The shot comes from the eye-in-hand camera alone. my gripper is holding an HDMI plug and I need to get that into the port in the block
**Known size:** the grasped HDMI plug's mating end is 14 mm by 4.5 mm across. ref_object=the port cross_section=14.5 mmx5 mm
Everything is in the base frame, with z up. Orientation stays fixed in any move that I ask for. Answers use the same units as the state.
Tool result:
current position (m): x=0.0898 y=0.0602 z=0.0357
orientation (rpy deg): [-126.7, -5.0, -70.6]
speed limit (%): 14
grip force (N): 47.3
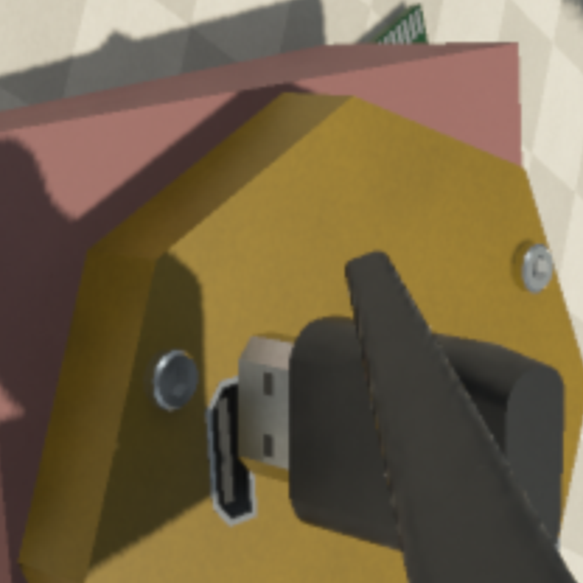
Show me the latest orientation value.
[-126.7, -5.0, -70.6]
